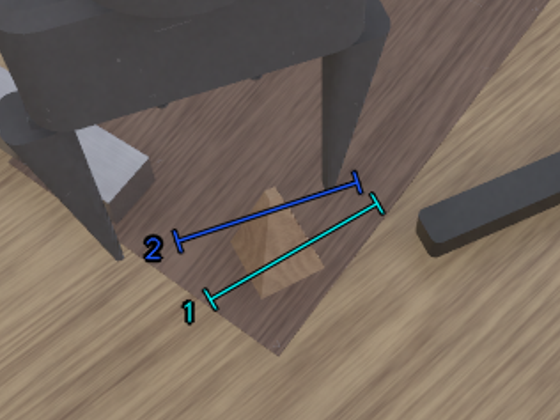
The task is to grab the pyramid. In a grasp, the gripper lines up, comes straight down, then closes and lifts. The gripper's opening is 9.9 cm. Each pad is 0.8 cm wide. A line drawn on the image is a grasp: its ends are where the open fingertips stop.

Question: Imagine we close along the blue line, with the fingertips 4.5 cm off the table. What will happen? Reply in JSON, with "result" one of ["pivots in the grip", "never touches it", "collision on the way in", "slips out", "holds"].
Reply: {"result": "holds"}
